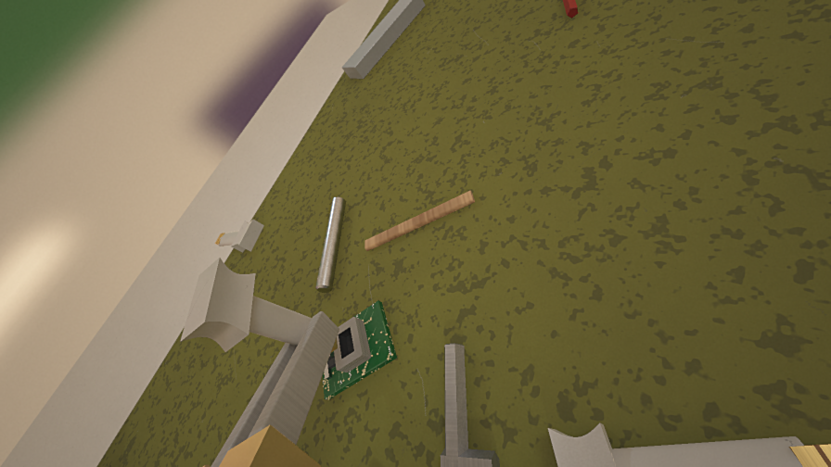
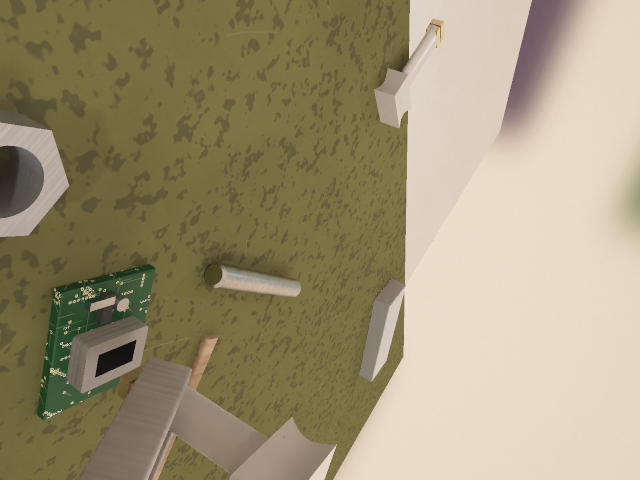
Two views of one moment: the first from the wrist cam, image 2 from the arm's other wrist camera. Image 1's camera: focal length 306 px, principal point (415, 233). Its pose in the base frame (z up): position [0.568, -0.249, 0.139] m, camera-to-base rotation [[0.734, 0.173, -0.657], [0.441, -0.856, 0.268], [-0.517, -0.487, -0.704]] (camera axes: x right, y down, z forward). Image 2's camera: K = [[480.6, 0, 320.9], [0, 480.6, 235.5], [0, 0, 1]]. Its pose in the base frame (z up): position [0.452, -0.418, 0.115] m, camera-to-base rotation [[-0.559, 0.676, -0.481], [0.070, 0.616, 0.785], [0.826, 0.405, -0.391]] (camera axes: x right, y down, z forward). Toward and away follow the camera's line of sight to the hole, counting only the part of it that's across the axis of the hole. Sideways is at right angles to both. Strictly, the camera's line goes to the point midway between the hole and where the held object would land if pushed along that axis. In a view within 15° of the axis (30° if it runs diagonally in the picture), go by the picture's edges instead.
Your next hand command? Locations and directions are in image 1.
Tilt the grasped component's tail end 2° closer to the camera, pivoting on its leading end. Shift the grasped component 1.4 mm up in the image and 0.8 mm farther from the camera. Then push it straight in.
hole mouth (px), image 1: (346, 342)
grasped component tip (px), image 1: (331, 340)
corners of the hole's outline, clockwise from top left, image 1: (338, 334), (350, 326), (354, 351), (341, 359)
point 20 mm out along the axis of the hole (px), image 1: (318, 333)
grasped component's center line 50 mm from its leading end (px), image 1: (241, 309)
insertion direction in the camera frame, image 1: [0.52, 0.49, 0.70]
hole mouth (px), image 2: (116, 358)
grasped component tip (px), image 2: (134, 376)
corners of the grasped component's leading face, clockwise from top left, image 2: (120, 375), (151, 360), (147, 377), (117, 393)
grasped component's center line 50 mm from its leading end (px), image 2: (259, 461)
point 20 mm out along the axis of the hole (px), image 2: (157, 390)
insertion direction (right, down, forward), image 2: [-0.83, -0.41, 0.39]
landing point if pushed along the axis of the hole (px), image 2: (112, 359)
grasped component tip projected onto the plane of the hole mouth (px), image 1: (346, 345)
